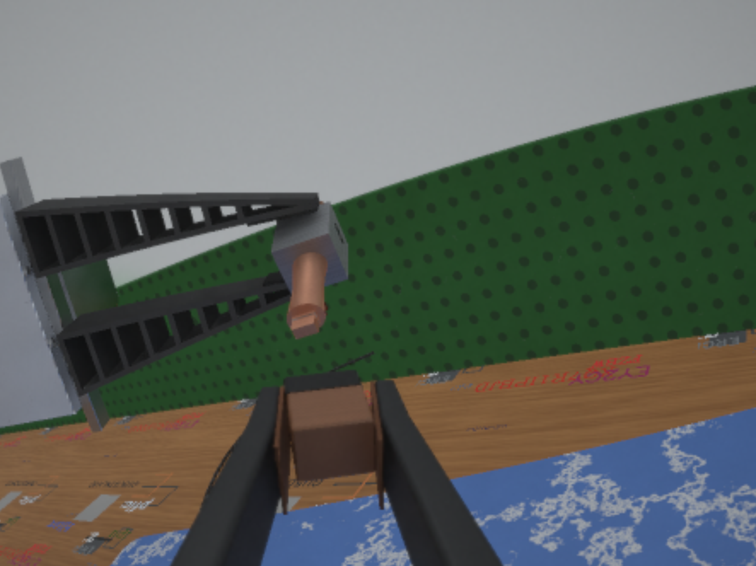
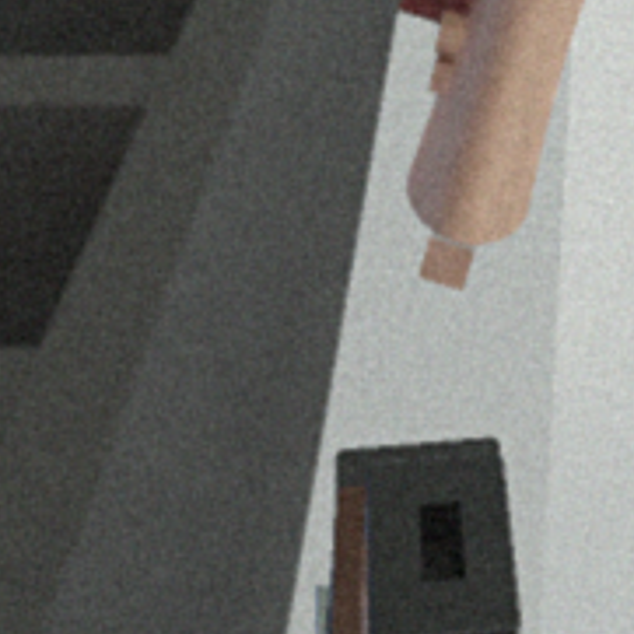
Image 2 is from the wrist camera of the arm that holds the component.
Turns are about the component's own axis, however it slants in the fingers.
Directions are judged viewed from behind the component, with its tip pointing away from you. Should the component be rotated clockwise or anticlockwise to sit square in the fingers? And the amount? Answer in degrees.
8° anticlockwise

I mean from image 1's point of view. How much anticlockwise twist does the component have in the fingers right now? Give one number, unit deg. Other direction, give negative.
8

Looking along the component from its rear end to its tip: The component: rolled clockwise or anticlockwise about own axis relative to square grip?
clockwise
